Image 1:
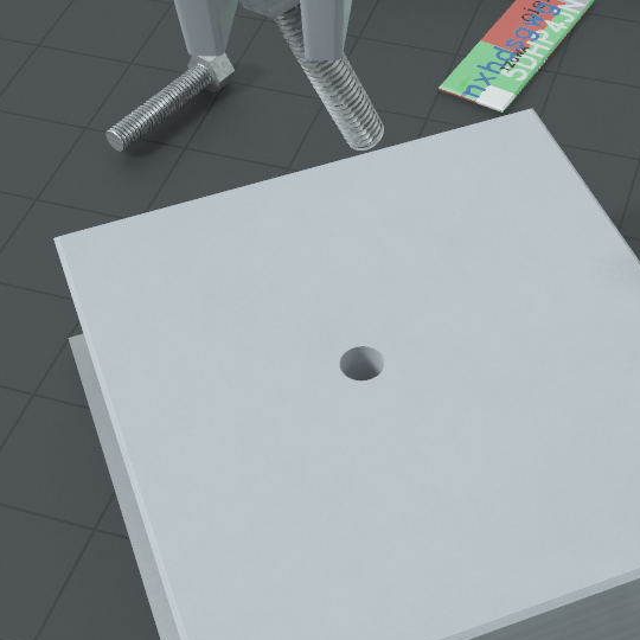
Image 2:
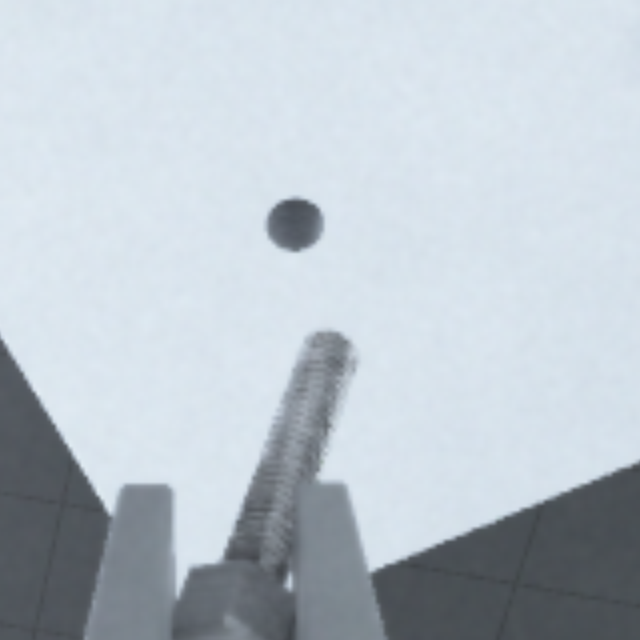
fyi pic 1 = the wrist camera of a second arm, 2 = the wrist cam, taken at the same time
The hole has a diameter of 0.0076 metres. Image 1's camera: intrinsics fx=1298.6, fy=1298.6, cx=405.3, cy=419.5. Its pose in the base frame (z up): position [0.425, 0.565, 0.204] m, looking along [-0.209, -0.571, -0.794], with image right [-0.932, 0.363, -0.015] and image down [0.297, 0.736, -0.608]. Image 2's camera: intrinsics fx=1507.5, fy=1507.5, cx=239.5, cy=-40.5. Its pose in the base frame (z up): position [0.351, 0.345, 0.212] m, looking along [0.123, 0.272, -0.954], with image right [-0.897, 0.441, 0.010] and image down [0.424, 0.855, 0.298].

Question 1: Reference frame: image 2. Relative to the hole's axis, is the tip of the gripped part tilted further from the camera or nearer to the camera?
Nearer
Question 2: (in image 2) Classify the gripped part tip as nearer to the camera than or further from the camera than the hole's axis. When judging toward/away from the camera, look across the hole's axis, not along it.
Nearer
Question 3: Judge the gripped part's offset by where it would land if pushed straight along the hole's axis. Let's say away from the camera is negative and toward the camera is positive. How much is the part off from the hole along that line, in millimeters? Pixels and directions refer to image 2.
+7.8 mm
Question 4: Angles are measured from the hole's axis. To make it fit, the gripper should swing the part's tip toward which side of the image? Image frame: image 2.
Left
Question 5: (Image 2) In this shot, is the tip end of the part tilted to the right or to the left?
It's tilted to the right.
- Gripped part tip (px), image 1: x=366, y=135
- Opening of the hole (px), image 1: x=362, y=363
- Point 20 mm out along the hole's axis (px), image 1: x=356, y=281
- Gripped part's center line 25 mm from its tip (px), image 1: x=298, y=17
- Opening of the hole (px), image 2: x=295, y=224
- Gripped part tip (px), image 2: x=330, y=350
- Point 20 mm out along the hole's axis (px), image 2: x=302, y=305
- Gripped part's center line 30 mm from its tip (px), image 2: x=245, y=595
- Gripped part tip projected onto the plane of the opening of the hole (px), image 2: x=308, y=168
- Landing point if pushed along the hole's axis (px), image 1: x=375, y=328
